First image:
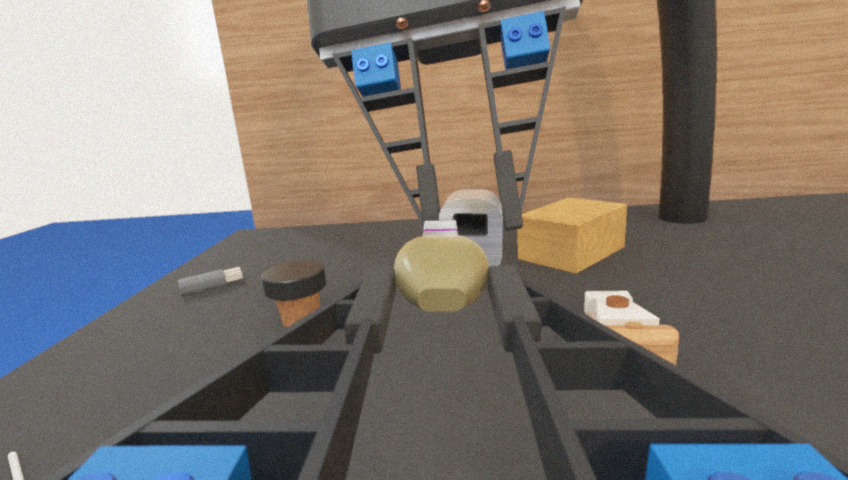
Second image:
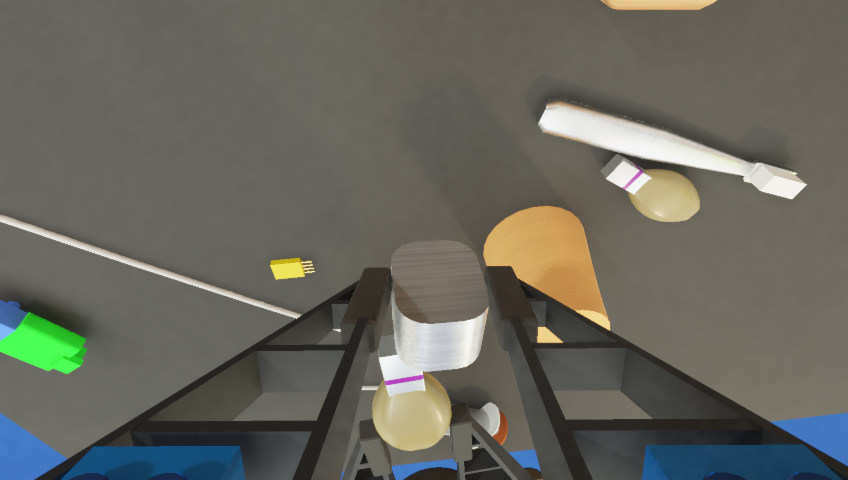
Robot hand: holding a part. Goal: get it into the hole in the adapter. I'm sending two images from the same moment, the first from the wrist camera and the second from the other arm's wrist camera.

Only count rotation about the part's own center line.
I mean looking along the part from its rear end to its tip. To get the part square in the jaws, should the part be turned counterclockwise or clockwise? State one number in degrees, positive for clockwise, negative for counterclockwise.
0

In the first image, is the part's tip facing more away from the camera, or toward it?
Away
